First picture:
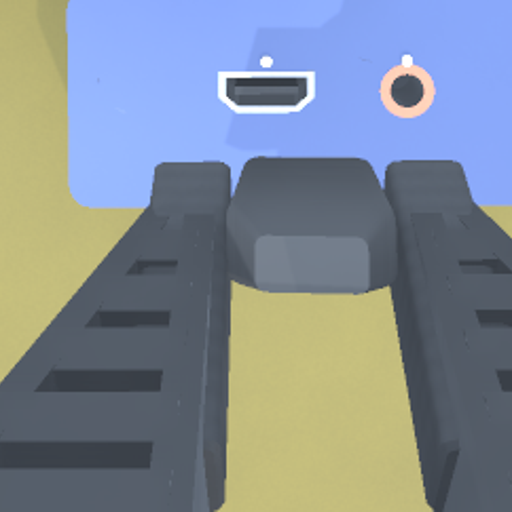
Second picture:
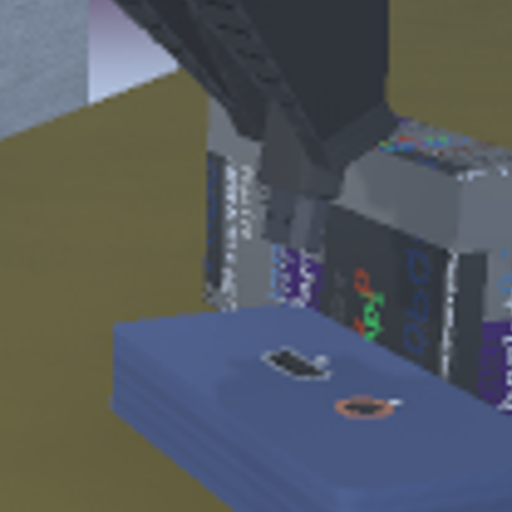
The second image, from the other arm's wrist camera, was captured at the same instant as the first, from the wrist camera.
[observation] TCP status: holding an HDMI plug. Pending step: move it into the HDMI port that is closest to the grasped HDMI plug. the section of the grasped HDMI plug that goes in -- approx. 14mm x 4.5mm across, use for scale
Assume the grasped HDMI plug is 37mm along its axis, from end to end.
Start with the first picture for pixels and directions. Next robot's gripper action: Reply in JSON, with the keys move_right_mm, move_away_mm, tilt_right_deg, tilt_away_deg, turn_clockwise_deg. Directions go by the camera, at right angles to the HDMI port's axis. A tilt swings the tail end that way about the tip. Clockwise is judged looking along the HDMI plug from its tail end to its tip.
{"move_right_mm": -5.1, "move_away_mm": -5.3, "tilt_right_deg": 2, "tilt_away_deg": 11, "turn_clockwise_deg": 0}
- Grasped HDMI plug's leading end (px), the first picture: (307, 173)
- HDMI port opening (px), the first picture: (266, 91)
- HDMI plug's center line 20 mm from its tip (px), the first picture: (309, 212)
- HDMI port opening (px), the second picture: (293, 364)
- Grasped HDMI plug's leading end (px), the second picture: (286, 245)
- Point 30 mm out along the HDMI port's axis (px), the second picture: (299, 191)
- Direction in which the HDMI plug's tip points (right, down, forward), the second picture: [-0.13, 0.96, 0.26]
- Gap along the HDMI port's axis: 23 mm
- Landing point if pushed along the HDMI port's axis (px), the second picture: (282, 377)
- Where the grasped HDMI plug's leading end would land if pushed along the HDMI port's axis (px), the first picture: (298, 118)
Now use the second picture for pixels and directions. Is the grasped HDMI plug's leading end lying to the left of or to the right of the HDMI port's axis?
Left
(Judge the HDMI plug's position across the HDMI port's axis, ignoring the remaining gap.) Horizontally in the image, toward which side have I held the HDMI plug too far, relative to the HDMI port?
The left.
